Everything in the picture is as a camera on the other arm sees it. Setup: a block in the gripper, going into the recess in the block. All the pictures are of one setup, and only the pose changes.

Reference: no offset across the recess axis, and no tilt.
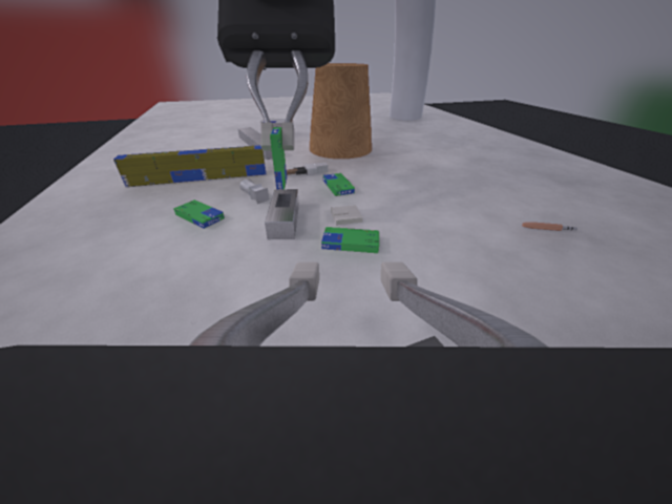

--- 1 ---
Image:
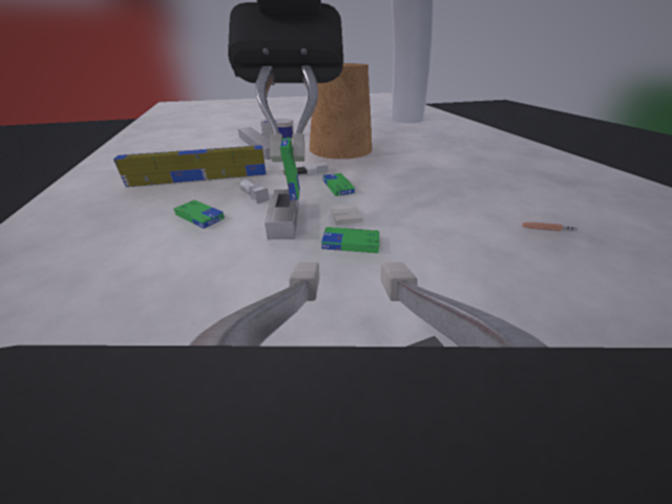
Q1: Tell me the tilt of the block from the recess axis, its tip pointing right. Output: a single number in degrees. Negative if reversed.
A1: 6

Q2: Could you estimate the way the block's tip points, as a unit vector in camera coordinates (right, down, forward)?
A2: [0.10, 0.80, 0.59]

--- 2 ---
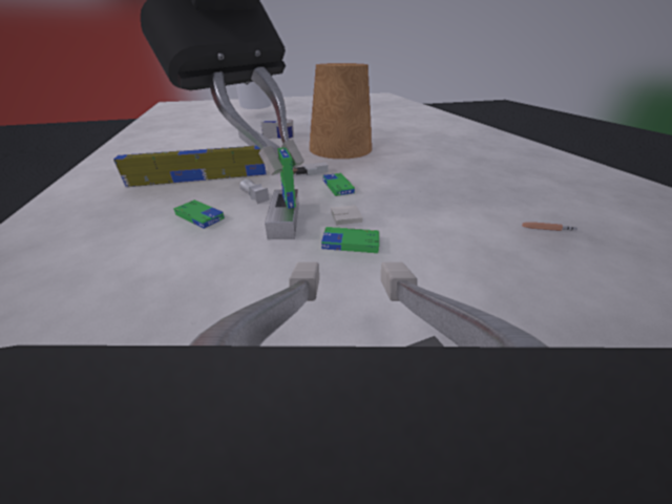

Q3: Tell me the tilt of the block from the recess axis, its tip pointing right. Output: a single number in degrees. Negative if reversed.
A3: 0

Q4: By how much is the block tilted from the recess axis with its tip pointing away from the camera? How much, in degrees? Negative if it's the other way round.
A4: 4

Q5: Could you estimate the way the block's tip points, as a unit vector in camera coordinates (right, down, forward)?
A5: [-0.01, 0.77, 0.64]

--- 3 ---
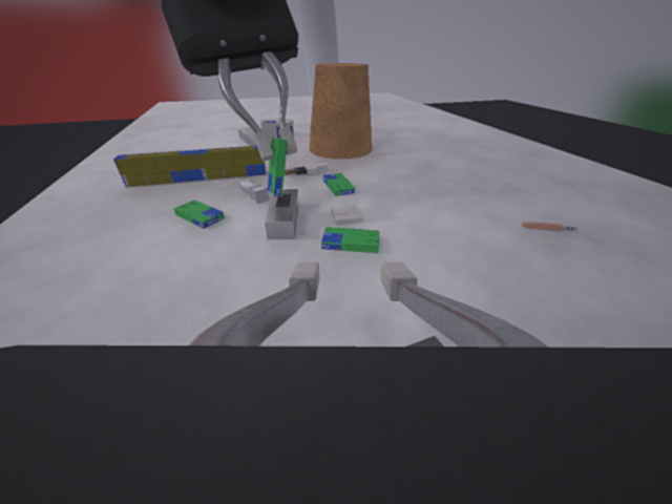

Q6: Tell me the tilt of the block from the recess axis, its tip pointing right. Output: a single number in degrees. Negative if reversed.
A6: -12

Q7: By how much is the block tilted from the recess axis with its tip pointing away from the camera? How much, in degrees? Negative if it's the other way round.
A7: -13

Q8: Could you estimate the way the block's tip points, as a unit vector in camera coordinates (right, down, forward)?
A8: [-0.16, 0.93, 0.34]

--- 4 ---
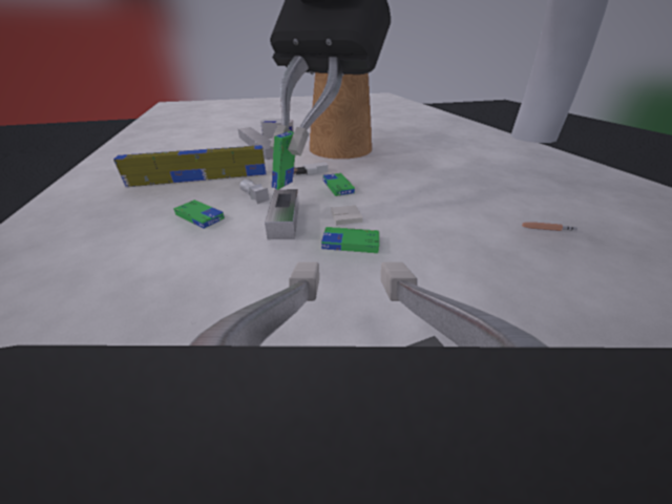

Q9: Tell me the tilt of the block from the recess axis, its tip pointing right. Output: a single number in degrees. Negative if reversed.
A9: -10

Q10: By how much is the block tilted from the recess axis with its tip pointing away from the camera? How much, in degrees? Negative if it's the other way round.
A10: 4

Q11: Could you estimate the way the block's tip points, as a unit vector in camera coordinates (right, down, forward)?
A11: [-0.18, 0.78, 0.60]

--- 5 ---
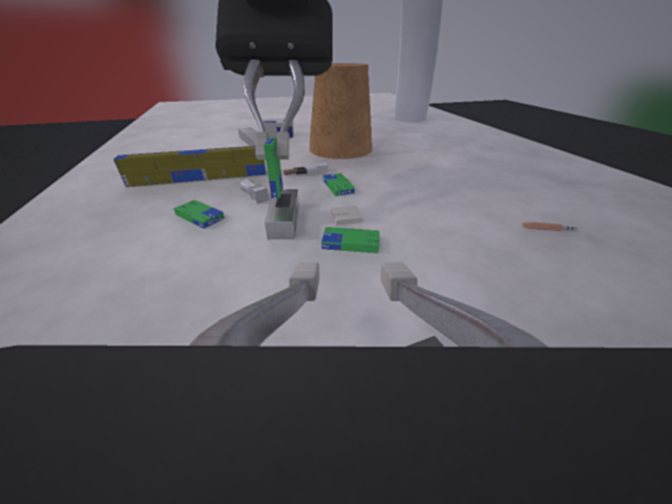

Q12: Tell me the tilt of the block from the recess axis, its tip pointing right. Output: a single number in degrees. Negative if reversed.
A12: 1

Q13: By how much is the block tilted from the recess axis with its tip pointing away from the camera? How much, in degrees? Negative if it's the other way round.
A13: -2

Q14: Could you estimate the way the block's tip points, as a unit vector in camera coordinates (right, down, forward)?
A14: [0.02, 0.83, 0.56]

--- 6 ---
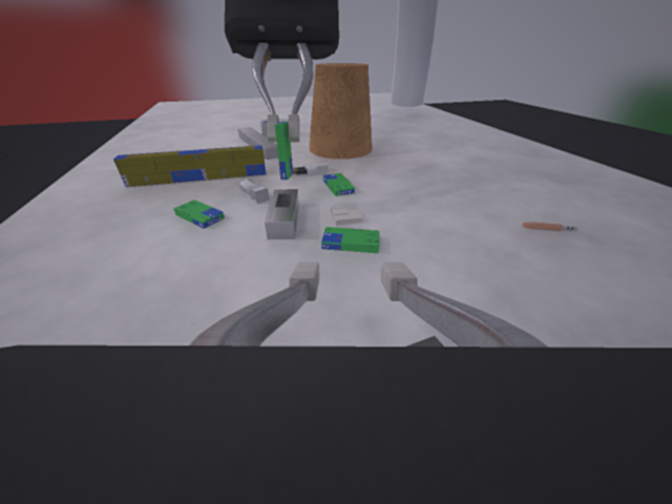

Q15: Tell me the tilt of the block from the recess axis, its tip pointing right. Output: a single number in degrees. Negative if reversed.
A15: 0

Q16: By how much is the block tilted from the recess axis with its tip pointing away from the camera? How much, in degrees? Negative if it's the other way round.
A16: -7

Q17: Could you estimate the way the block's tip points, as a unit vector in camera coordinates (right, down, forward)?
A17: [0.02, 0.88, 0.48]

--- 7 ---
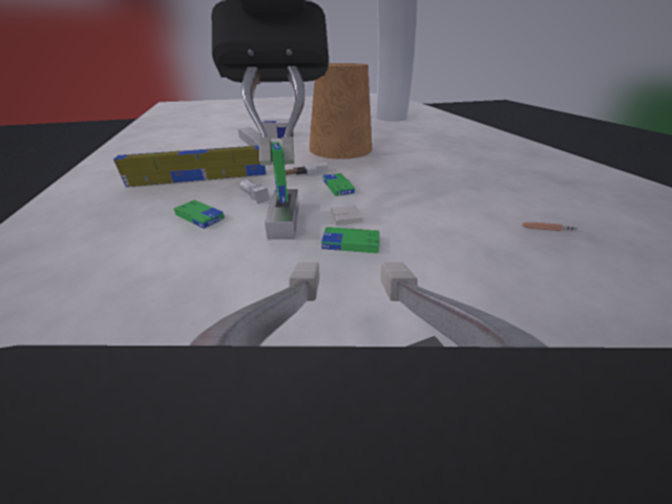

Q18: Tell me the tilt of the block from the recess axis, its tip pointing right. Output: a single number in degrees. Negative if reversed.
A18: 0

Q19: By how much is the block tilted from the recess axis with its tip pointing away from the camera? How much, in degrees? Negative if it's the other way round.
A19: 0

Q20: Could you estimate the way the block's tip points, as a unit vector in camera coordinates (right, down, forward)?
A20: [0.00, 0.81, 0.58]
